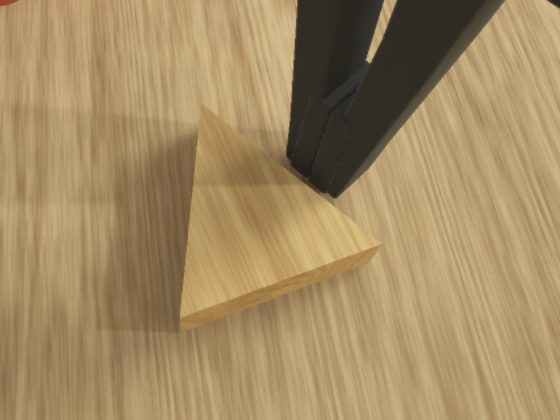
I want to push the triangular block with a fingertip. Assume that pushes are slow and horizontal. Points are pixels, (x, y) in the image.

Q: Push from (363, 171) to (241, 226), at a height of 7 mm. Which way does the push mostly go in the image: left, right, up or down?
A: left

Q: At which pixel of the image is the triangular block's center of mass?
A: (251, 226)

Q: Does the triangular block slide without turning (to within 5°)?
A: Yes.
